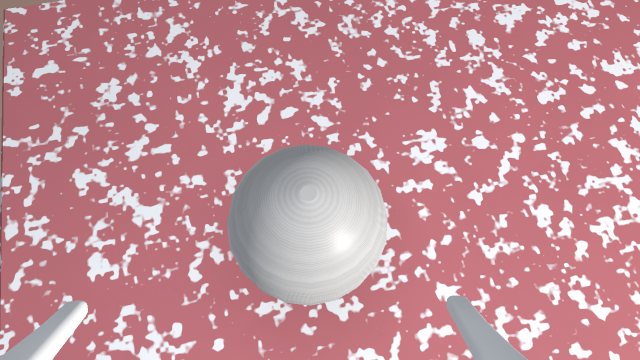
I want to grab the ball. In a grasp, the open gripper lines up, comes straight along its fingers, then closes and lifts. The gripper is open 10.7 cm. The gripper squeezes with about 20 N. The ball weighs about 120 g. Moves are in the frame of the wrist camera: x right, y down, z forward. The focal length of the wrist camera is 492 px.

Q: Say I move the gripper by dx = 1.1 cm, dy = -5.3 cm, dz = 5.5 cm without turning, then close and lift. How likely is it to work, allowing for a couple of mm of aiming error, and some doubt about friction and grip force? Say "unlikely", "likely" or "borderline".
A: unlikely

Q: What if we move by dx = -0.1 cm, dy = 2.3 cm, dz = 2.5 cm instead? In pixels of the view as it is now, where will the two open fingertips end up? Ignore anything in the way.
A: (117, 355) and (424, 350)

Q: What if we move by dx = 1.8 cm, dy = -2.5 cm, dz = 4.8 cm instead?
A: (190, 211) and (460, 209)

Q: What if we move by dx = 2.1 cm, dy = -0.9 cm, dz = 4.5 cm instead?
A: (195, 254) and (469, 251)

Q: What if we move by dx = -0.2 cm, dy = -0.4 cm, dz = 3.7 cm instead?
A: (129, 270) and (416, 267)

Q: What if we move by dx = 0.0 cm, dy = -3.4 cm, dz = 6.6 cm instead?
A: (160, 189) and (407, 188)

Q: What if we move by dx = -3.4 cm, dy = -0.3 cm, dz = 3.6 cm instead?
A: (42, 274) and (332, 271)

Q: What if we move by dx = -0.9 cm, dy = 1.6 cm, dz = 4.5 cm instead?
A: (117, 320) and (393, 315)

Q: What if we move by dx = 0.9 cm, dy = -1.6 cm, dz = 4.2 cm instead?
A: (162, 238) and (441, 235)
